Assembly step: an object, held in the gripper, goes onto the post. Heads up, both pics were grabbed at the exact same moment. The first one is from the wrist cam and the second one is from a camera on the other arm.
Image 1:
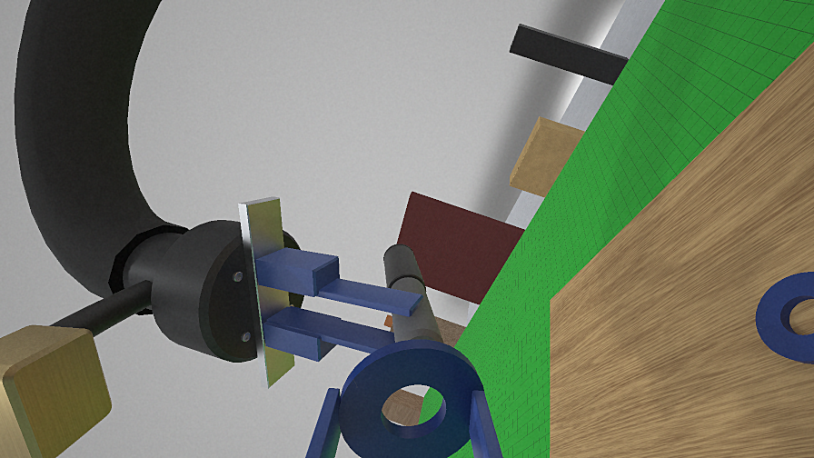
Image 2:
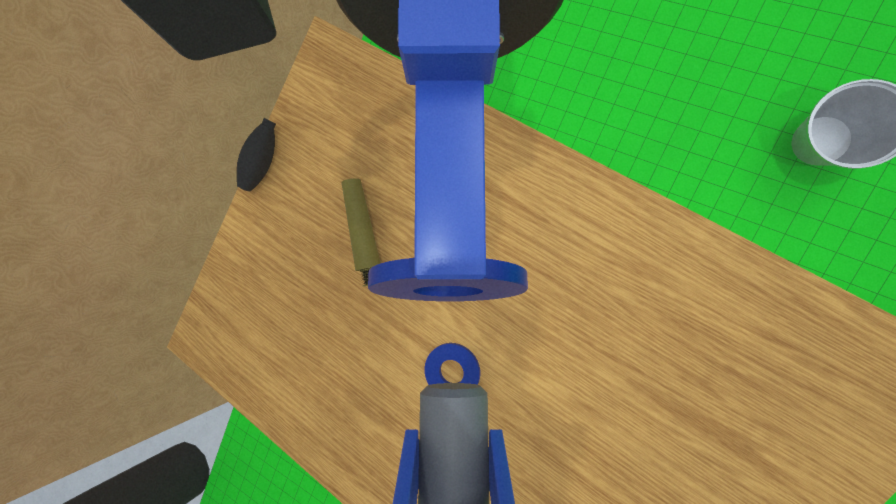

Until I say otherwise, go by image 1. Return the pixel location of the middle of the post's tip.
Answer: (421, 353)

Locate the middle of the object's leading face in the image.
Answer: (411, 400)

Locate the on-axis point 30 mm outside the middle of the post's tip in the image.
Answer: (434, 408)

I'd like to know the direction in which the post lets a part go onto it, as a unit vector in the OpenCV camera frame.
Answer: [-0.12, -0.29, 0.95]

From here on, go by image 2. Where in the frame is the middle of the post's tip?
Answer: (453, 385)

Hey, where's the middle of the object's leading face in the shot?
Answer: (448, 291)

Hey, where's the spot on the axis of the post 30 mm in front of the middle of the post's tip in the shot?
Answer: (453, 287)

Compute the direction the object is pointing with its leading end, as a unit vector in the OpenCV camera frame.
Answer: [0.00, 0.97, -0.23]

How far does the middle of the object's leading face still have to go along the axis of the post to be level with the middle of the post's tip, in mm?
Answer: 27.6 mm

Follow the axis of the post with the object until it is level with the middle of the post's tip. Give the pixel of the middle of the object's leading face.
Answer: (447, 388)

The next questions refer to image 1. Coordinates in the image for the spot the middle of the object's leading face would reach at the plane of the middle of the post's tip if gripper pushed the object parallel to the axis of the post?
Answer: (404, 350)

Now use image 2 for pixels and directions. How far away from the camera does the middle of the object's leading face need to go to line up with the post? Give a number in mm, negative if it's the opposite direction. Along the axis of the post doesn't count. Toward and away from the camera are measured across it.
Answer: 7.2

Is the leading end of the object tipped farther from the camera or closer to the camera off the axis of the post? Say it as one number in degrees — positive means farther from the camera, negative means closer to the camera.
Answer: -1

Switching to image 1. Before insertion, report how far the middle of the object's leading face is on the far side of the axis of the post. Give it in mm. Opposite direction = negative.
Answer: -3.0

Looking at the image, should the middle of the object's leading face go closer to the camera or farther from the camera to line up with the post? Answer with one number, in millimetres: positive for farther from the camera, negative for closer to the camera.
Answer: 3.0

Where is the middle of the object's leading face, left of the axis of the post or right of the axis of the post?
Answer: left

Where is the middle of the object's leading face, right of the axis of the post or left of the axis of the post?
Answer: left
